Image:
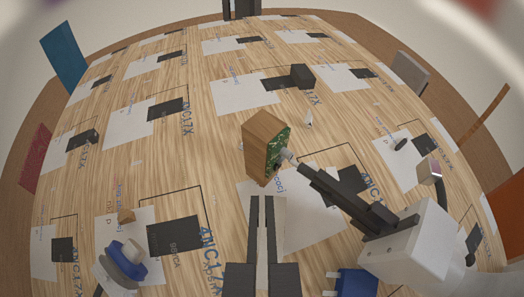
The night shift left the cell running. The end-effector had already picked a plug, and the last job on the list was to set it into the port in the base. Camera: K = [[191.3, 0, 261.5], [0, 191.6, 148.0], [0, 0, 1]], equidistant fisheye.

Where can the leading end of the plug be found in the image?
(290, 160)
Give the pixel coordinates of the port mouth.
(291, 157)
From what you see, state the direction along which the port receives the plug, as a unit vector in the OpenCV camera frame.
[-0.76, -0.55, 0.36]
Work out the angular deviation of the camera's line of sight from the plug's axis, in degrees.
77 degrees
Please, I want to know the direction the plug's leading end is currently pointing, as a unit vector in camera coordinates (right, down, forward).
[-0.77, -0.52, 0.37]
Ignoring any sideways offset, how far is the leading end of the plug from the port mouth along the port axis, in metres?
0.0007 m
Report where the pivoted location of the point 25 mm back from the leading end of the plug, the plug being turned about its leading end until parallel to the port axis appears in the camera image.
(310, 175)
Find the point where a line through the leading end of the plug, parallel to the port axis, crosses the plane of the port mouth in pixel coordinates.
(289, 159)
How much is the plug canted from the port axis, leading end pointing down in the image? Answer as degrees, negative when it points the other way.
2
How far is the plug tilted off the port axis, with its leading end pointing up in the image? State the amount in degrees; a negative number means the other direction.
-2
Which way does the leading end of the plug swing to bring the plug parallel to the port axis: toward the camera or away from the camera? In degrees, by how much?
Can't tell exactly from this view: probably between 22 degrees toward and 16 degrees away. I'd look again from closer, or from another side.
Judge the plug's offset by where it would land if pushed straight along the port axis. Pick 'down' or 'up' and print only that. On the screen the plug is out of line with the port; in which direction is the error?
down
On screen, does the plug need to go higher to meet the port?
Yes
